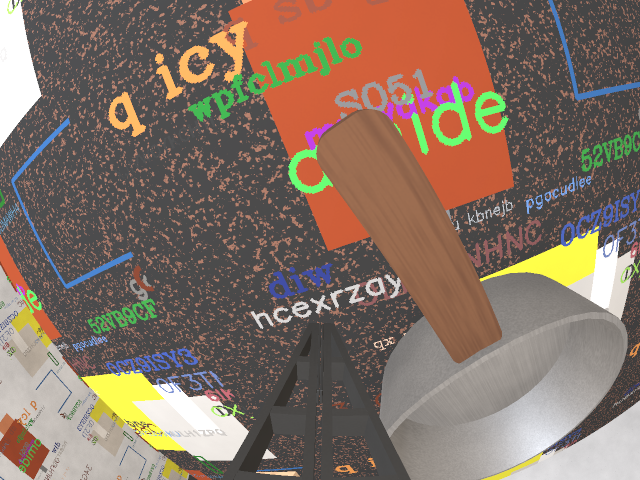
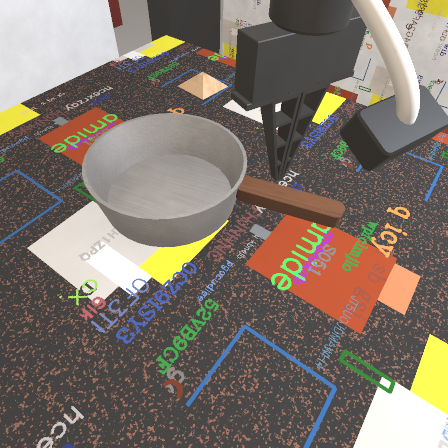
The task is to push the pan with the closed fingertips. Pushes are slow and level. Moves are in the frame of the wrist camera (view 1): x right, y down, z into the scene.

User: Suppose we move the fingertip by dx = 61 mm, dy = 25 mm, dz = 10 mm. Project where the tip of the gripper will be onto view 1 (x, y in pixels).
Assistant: [432, 363]

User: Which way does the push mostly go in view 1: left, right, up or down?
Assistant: right

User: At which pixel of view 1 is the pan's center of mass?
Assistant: [493, 380]

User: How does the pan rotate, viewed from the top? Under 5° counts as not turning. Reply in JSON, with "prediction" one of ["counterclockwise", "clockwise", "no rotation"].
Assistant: {"prediction": "no rotation"}

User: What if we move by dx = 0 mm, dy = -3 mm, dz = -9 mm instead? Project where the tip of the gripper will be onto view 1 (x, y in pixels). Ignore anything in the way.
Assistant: [321, 328]

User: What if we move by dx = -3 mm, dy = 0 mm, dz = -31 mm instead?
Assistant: [312, 353]

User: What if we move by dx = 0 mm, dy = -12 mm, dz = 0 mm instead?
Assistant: [321, 304]

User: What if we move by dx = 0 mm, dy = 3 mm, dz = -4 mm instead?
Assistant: [321, 339]
